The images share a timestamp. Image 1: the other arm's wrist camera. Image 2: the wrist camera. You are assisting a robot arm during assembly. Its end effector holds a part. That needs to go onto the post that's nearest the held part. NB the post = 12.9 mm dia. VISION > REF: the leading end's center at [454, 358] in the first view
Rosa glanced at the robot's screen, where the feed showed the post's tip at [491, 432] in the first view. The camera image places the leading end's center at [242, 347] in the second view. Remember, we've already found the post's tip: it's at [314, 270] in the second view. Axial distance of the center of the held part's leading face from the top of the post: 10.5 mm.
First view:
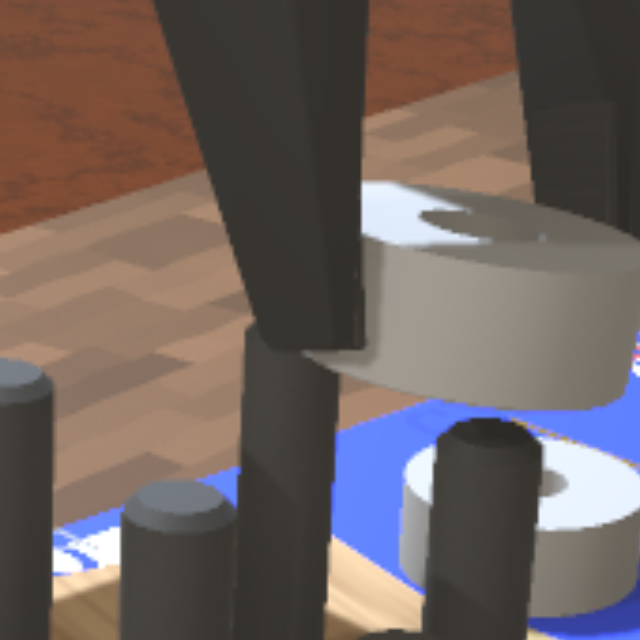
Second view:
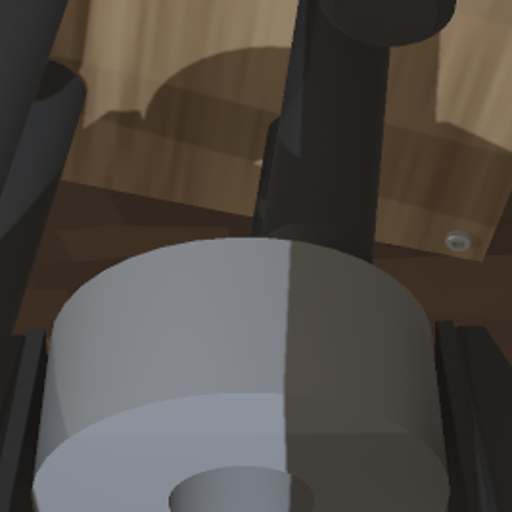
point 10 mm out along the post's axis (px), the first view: [498, 353]
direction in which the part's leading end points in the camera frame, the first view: [-0.15, 0.93, 0.33]
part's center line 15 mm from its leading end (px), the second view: [241, 493]
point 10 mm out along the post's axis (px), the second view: [303, 354]
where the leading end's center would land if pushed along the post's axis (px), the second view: [256, 261]
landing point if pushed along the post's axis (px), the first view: [447, 442]
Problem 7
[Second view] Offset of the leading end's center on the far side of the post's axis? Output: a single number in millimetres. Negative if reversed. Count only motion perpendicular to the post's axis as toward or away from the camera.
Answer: -0.1
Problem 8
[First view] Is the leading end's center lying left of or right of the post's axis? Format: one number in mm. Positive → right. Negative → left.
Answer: -5.0
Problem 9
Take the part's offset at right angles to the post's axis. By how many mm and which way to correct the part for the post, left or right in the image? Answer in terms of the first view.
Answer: 5.0 mm right
